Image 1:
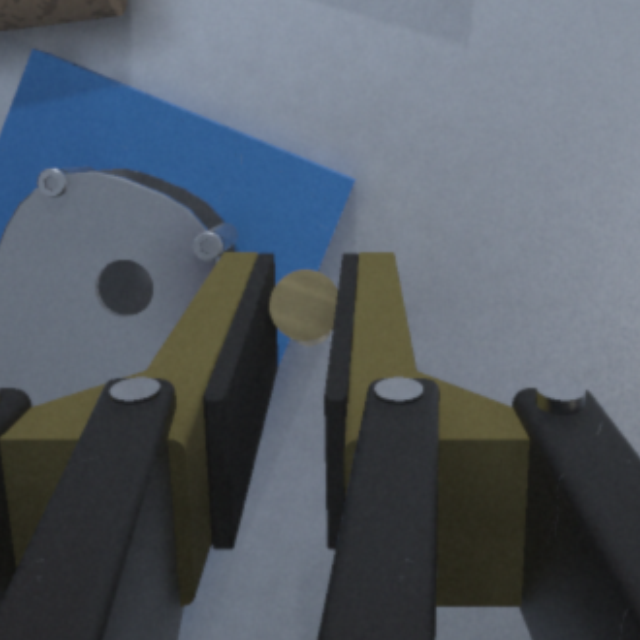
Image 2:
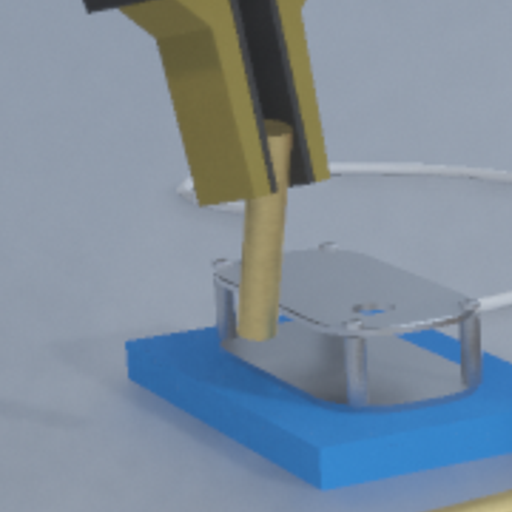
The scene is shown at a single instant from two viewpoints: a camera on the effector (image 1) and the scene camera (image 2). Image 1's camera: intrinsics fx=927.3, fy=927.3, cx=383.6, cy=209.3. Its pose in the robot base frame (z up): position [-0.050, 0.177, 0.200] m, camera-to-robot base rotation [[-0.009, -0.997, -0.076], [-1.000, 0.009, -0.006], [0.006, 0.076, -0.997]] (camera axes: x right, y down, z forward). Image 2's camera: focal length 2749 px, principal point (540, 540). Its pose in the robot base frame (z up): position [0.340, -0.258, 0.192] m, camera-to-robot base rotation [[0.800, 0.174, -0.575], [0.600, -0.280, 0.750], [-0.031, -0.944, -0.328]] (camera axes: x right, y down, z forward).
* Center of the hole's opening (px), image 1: (124, 288)
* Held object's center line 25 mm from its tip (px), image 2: (263, 232)
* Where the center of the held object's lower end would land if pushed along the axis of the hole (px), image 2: (257, 336)
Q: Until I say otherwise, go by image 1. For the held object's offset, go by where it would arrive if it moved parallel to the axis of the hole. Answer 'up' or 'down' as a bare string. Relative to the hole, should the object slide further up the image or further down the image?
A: up
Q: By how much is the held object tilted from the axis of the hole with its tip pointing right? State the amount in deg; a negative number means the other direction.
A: -4
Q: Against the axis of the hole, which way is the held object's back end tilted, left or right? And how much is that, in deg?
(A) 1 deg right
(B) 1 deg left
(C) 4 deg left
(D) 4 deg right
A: D
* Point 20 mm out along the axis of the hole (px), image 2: (368, 225)
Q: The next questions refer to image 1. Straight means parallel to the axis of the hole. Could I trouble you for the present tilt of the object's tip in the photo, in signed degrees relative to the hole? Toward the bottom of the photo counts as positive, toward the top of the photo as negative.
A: +13°
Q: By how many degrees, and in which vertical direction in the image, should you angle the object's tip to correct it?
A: 13° up
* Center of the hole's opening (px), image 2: (372, 308)
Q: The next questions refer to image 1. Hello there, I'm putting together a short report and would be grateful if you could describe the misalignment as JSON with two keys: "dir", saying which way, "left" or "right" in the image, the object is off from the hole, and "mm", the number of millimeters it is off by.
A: {"dir": "right", "mm": 34.1}
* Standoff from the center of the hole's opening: 1.3 mm
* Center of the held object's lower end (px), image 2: (256, 331)
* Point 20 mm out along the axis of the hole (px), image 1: (90, 308)
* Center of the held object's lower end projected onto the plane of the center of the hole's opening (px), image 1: (309, 319)
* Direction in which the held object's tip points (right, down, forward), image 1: [-0.07, 0.16, 0.99]
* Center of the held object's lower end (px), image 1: (309, 320)
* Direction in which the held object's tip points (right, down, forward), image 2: [-0.12, 0.86, 0.50]
